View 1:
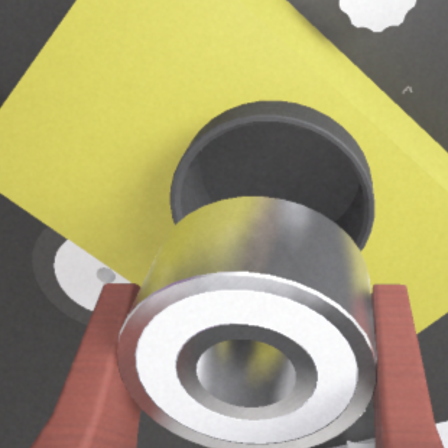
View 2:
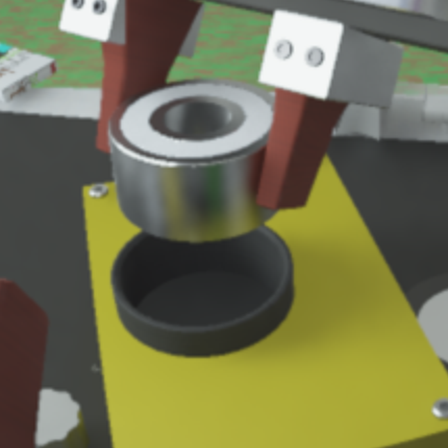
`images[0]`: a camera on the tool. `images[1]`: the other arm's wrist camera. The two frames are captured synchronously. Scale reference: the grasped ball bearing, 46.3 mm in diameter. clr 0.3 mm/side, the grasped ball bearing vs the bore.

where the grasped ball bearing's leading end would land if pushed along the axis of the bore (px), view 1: [273, 227]
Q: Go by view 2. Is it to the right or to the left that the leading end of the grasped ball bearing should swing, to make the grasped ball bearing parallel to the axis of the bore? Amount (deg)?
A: right, 1 degree
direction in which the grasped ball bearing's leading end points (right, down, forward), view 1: [0.04, -0.46, 0.89]
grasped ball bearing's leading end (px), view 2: [202, 190]
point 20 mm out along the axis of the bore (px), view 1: [261, 260]
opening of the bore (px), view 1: [271, 211]
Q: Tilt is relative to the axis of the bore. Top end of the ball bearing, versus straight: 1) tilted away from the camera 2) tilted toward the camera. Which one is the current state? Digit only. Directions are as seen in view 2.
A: 1
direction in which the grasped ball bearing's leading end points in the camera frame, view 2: [-0.01, 0.90, 0.43]
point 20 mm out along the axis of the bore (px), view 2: [194, 208]
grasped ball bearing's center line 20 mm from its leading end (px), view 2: [197, 124]
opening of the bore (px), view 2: [201, 265]
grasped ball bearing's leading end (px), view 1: [261, 287]
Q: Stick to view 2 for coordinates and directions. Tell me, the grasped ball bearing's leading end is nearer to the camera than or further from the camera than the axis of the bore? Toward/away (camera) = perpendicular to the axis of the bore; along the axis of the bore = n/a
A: further
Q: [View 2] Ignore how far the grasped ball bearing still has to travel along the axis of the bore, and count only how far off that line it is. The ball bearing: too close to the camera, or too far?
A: Too far
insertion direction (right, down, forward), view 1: [0.05, -0.42, 0.91]
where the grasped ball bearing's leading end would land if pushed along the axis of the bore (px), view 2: [210, 256]
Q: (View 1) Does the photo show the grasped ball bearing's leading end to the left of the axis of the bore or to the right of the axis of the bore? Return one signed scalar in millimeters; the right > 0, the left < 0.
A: 1.2
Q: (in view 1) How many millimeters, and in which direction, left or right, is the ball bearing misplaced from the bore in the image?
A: 1.2 mm, right
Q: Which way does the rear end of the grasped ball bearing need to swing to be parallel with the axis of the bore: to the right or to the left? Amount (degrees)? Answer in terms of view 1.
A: left, 1 degree
